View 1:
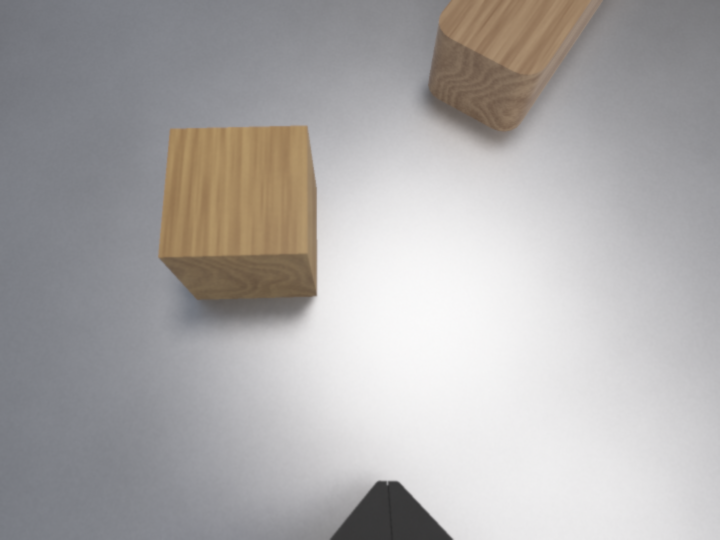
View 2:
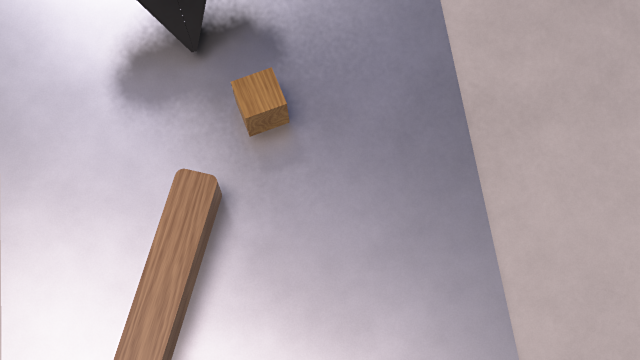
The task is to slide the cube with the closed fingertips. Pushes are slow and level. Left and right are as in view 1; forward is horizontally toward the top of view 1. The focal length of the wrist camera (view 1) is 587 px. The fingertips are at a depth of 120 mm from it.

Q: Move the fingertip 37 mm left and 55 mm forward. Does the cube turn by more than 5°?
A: Yes.
